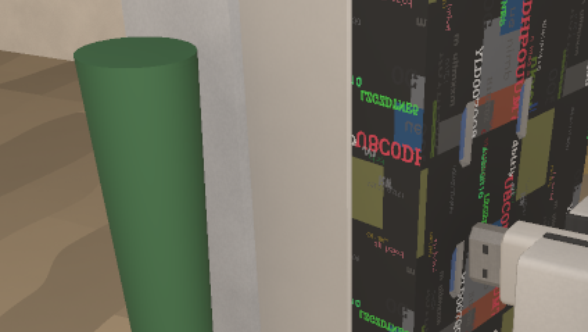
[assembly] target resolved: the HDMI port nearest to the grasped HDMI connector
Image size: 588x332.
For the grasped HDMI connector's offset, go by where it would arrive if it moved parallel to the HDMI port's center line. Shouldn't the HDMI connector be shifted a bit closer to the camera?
No
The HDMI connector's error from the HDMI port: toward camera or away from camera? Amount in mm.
Toward camera, 3 mm.
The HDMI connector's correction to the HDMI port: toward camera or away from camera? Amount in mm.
Away from camera, 3 mm.
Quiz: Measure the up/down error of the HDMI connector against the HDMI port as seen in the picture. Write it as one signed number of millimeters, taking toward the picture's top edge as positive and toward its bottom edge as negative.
+5 mm
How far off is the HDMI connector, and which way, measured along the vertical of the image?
5 mm toward the top
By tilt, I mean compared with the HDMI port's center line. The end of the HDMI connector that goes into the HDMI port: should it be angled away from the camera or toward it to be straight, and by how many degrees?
Away from the camera, 4°
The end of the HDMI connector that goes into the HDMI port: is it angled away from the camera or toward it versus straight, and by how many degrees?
Toward the camera, 4°
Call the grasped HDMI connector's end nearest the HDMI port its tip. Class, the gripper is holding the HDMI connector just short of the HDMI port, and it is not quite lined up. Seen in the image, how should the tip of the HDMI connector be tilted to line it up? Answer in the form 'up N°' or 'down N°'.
up 6°
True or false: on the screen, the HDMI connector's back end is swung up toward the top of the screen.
True
